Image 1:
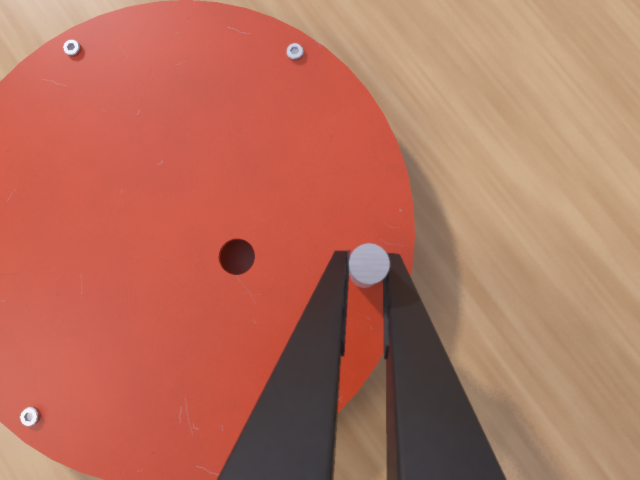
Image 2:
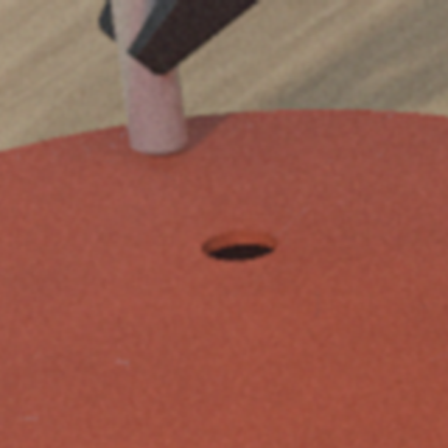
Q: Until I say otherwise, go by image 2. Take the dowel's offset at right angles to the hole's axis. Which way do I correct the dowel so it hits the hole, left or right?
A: right
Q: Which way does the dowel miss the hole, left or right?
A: left
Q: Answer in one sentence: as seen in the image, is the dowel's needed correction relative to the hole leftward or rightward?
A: Its needed correction is rightward.
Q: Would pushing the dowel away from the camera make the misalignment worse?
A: Yes
